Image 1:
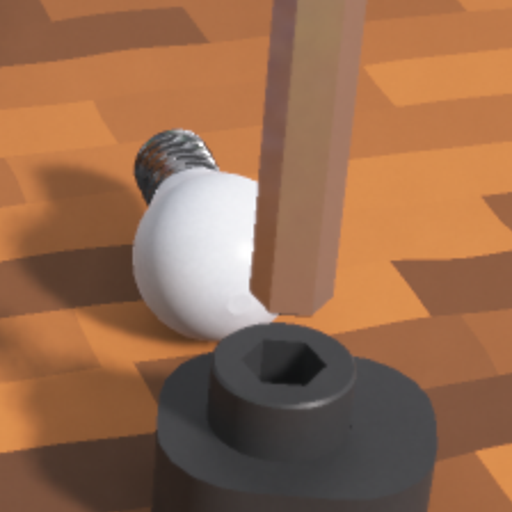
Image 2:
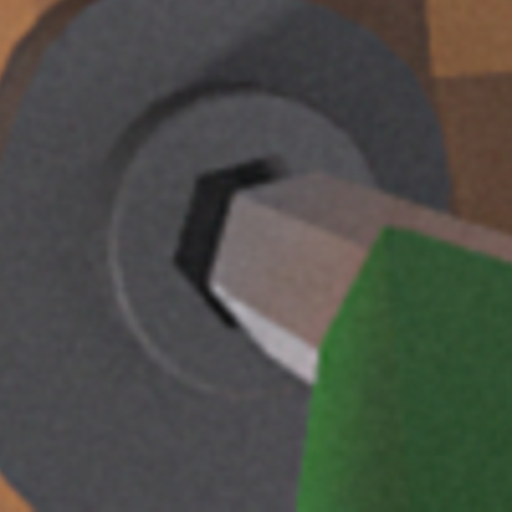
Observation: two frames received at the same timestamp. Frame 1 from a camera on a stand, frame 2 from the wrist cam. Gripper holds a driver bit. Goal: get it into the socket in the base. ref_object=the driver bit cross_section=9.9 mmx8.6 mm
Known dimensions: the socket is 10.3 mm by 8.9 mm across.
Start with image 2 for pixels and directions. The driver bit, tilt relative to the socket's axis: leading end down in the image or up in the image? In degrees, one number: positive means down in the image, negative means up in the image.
0
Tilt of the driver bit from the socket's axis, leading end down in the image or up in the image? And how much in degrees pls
0°
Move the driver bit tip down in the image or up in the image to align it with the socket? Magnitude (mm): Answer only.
0.0 mm
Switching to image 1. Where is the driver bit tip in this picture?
x=290, y=297
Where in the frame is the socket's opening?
x=284, y=362
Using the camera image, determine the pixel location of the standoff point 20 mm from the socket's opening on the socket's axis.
x=298, y=220
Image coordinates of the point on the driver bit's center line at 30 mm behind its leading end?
x=312, y=69
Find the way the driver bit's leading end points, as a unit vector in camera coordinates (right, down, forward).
[-0.01, 0.81, 0.59]
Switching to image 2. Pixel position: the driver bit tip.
x=290, y=259
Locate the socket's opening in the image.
x=253, y=240
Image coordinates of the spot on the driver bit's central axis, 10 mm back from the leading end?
x=336, y=282
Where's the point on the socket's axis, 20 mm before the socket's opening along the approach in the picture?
x=339, y=284
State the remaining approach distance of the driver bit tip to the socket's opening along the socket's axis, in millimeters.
9.3 mm
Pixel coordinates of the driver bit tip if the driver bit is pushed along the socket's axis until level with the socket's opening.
x=253, y=240
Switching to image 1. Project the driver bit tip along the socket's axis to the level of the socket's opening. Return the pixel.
x=284, y=362
